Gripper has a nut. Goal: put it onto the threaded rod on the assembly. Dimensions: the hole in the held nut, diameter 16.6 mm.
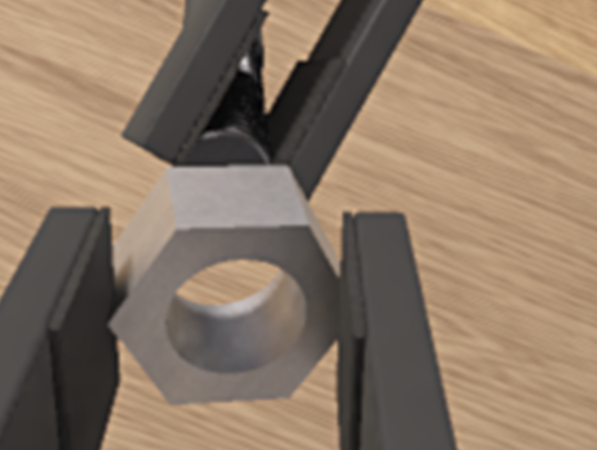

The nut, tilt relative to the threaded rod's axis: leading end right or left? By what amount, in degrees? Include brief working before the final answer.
Leading end at (221, 252)
10 mm back along its center line: (232, 300)
If it were straight, that would be at (221, 294)
The difference has a component of 10.8 px right
At about 8.39 px/mm, that's 10.8 / 8.39 = 1.3 mm
Its tail end leans asin(1.3 / 10) = 7° that way, so its leading end points left
Answer: left, 7°

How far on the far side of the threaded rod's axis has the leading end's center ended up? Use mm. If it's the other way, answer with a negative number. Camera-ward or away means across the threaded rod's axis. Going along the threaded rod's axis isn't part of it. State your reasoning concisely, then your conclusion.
Leading end at (221, 252), threaded rod at (222, 179)
Gap along the axis ≈ 27.3 mm
Pushed straight on, it lands at (221, 163)
Its miss has a component of 15.2 px towards the camera
Scale that way ≈ 5.96 px/mm
Offset = 15.2 / 5.96 = 2.6 mm
Answer: -2.6

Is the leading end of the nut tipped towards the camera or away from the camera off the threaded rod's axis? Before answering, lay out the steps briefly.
If it were straight, the nut would be seen about 30° from end-on
It's seen about 35° from end-on
Its tail end leans 35 - 30 = 5° away from the camera, so its leading end points towards the camera
Answer: towards
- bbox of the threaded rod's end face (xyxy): [174, 135, 269, 220]
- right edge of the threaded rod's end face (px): (269, 179)
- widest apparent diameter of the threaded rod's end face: 95 px
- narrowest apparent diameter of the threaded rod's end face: 85 px
